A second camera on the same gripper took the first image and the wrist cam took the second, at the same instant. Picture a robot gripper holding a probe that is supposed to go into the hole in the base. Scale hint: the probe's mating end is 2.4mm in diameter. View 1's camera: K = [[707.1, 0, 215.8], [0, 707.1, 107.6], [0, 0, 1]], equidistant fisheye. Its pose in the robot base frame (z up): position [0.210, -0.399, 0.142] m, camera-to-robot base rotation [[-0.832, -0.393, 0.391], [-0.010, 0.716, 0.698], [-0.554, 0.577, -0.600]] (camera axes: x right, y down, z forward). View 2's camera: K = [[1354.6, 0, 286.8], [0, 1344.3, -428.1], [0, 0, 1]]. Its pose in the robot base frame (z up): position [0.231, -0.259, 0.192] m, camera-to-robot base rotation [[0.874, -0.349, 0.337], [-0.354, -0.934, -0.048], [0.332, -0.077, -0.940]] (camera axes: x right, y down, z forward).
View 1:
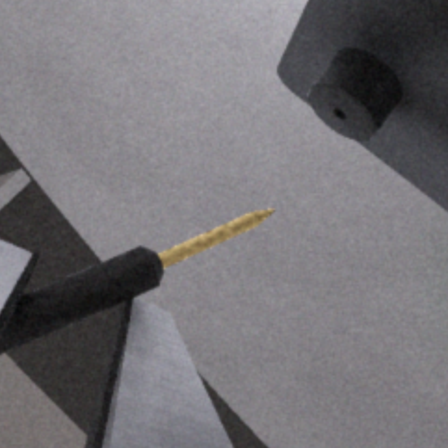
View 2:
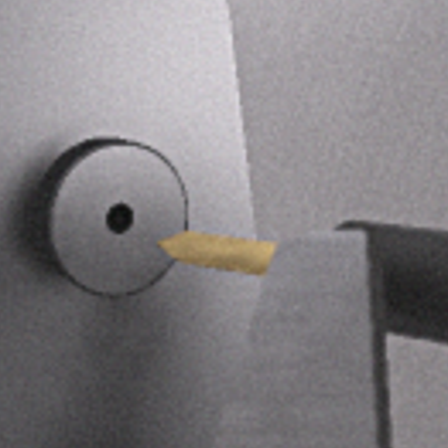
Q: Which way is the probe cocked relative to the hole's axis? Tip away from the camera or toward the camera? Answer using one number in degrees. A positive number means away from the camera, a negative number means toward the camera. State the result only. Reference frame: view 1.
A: +5
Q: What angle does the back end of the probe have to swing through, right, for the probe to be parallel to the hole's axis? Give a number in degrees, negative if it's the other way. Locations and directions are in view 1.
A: +25
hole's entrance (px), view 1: [340, 114]
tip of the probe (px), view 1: [274, 209]
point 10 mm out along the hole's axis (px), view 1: [307, 158]
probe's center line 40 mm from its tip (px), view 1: [35, 315]
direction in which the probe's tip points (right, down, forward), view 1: [0.88, -0.34, 0.34]
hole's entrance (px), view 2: [119, 218]
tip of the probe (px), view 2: [158, 243]
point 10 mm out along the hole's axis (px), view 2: [142, 228]
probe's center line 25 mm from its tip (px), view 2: [387, 277]
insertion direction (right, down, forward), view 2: [-0.31, 0.34, 0.89]
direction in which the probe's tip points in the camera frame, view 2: [-0.69, 0.24, 0.68]
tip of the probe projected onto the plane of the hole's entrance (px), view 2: [110, 220]
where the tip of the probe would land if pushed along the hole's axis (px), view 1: [344, 117]
